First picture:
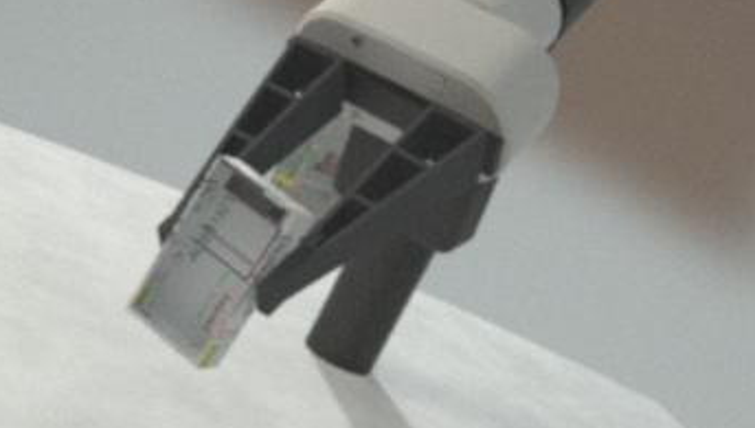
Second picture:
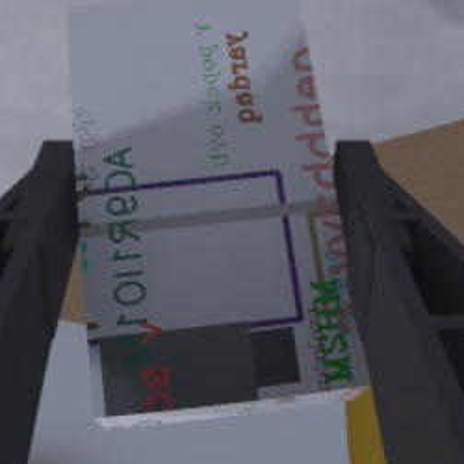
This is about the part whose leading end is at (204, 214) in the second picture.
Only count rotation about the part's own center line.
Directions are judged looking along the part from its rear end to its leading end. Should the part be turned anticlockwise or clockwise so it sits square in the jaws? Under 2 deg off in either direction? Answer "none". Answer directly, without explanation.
Clockwise
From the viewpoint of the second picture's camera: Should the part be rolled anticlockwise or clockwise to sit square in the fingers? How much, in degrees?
7 deg clockwise
